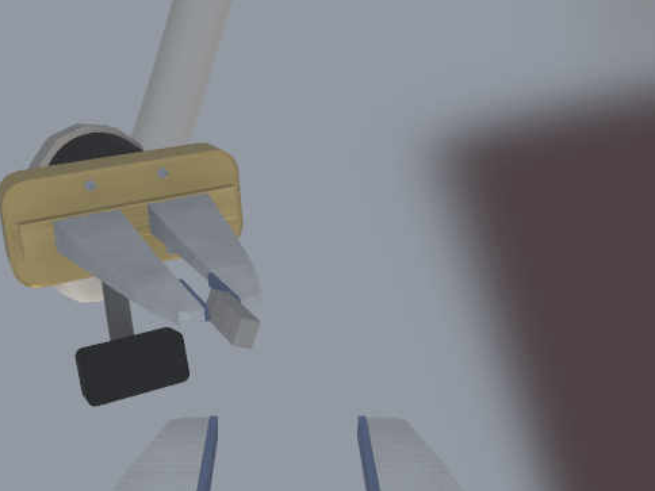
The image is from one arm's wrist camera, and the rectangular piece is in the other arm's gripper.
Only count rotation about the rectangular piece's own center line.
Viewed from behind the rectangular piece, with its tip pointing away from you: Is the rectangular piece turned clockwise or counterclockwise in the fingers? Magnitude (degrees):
25 deg counterclockwise
